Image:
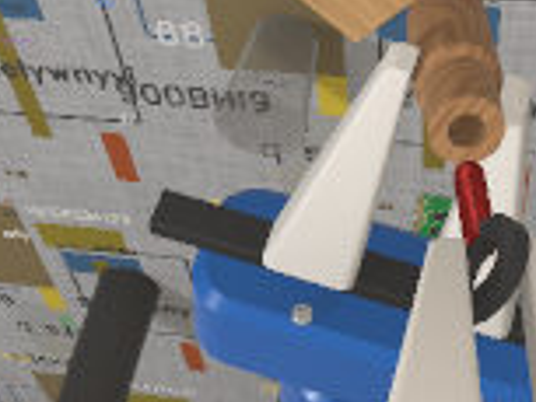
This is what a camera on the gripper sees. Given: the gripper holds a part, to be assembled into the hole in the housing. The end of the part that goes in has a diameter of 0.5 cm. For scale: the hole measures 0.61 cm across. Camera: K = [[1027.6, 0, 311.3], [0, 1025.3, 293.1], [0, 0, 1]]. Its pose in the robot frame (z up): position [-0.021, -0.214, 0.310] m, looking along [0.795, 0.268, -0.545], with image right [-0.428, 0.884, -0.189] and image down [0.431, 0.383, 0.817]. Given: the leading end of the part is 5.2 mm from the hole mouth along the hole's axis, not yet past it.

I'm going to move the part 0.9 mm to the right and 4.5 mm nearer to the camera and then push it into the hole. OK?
No. Swing the part's tail end 2.0° nearer to the camera, pivoting on its tip. Then make that move, and slide it straight in.
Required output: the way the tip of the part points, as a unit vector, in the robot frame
[0.32, -0.02, -0.95]
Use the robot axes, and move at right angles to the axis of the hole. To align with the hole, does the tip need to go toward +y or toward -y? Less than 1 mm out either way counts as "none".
-y
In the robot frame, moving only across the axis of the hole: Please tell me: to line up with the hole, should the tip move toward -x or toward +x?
-x
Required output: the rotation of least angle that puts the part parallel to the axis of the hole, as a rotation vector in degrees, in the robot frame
[1, -2, 0]
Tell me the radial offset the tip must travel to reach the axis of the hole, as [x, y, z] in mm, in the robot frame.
[-3.7, -2.3, -1.4]
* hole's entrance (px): (466, 130)
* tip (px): (468, 173)
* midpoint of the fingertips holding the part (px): (490, 251)
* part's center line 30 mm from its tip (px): (489, 295)
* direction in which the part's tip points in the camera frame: [0.02, -0.64, 0.77]
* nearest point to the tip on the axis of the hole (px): (469, 147)
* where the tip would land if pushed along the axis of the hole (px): (465, 156)
